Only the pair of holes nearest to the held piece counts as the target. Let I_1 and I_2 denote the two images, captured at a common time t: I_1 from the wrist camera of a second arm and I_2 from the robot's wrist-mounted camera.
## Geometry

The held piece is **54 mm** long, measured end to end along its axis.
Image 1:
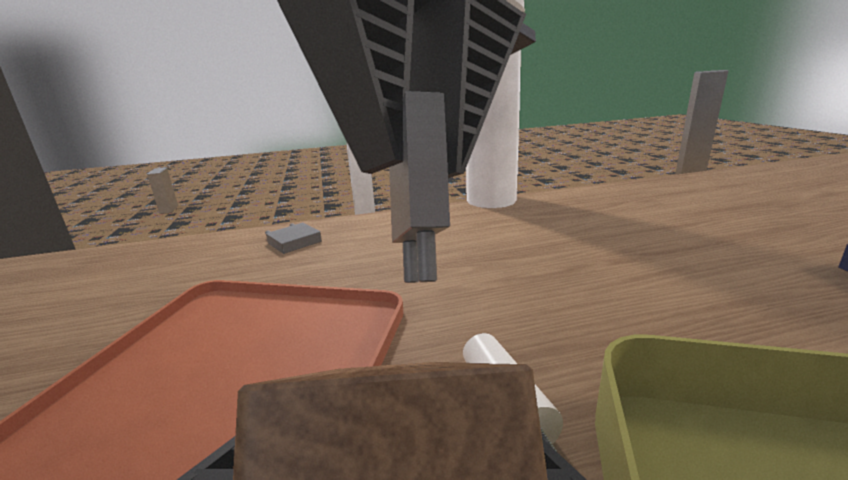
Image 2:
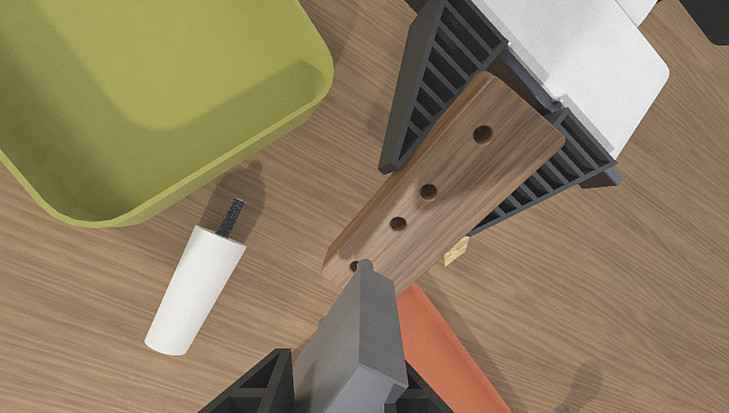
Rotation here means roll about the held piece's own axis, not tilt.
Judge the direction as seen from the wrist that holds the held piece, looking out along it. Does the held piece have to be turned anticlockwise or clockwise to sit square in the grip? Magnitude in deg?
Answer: anticlockwise, 31°

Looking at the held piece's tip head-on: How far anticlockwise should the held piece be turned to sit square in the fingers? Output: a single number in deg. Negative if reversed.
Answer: -31

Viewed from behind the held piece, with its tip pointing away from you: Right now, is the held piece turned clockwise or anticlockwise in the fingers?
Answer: clockwise
